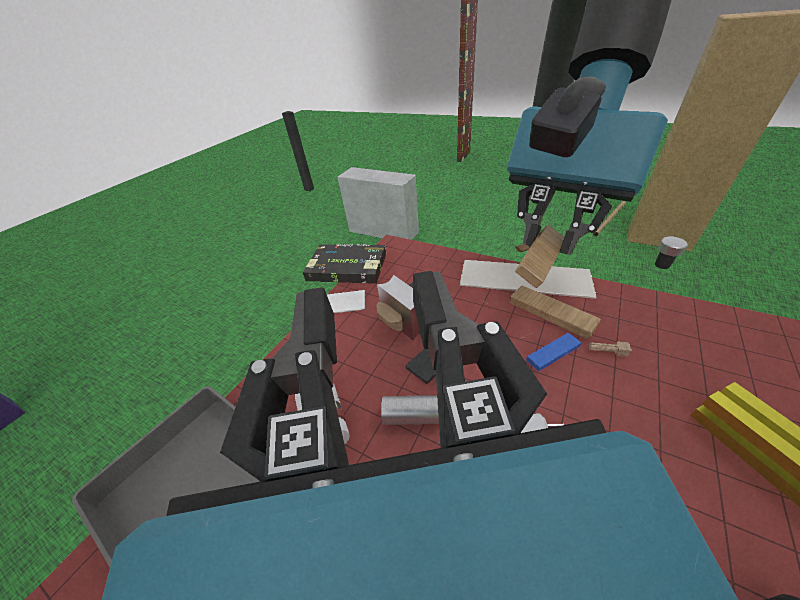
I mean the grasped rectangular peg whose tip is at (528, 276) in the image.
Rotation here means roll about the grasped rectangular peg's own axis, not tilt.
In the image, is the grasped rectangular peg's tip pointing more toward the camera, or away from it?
Toward
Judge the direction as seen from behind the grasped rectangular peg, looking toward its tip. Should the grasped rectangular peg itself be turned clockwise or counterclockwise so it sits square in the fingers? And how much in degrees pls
Clockwise, 28 deg
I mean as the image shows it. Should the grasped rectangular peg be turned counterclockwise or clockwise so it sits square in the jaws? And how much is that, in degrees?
Counterclockwise, 28 deg
